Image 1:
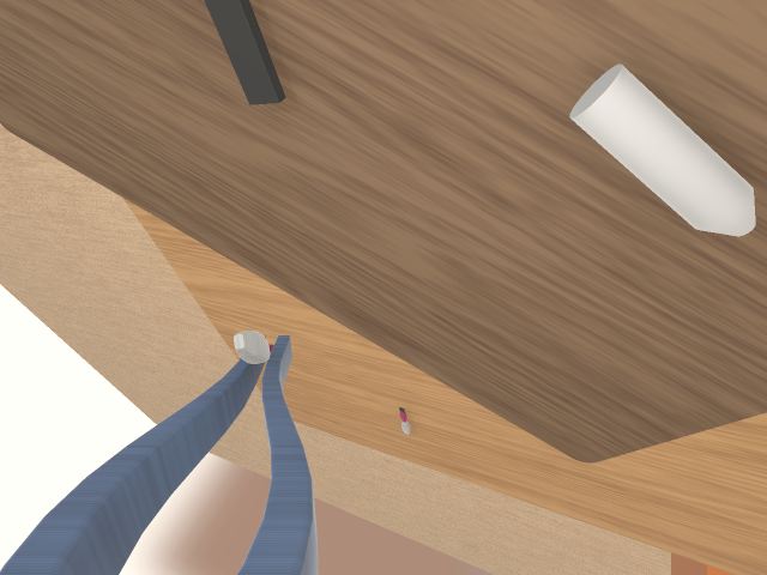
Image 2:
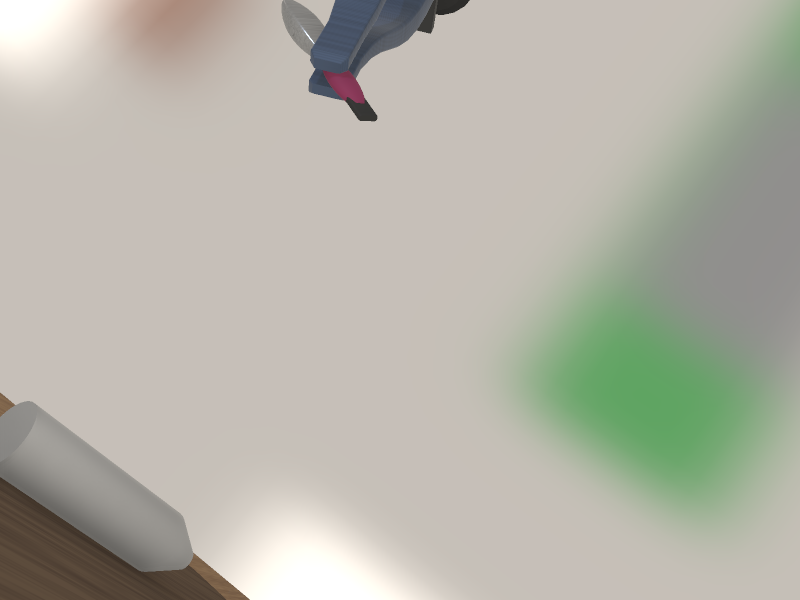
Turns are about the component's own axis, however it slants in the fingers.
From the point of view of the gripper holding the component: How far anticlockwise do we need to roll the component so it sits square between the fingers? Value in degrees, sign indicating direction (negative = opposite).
-12.7
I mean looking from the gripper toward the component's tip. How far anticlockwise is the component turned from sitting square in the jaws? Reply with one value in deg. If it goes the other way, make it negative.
12.7
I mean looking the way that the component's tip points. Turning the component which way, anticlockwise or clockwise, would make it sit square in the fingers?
Clockwise
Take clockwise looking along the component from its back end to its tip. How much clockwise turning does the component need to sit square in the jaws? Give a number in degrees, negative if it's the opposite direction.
12.7
